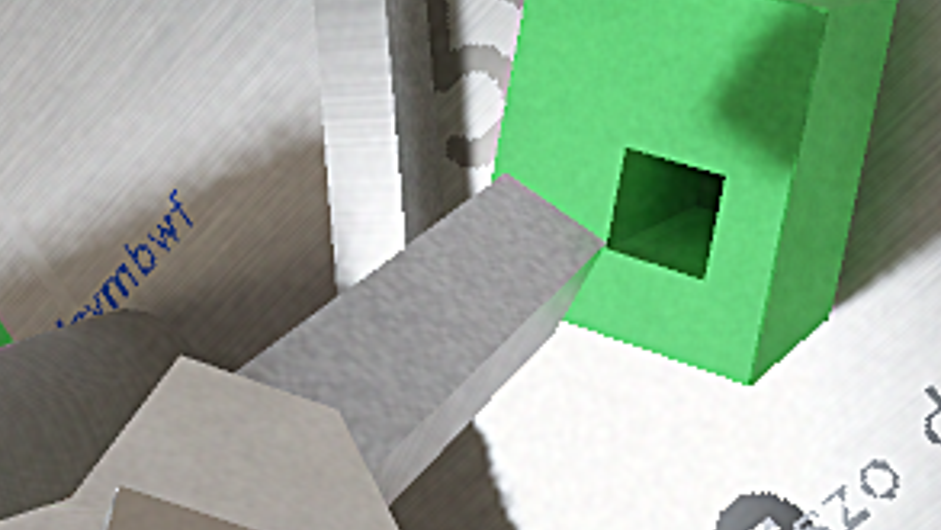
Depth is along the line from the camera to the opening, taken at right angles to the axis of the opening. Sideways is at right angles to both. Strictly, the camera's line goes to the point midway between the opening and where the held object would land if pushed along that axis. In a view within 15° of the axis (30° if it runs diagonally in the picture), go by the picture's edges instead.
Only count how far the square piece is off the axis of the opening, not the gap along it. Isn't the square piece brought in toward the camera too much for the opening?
No

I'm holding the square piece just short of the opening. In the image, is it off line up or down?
up

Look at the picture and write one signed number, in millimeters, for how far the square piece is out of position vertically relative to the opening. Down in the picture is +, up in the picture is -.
-2 mm

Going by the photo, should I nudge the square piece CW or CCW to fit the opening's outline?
Nudge it 20.1° CCW.

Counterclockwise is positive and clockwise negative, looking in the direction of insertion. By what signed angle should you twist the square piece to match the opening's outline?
+20.1°

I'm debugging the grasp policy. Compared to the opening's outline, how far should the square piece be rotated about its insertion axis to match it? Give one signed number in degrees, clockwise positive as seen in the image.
-20.1°

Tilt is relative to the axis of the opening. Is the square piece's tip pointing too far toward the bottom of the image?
No
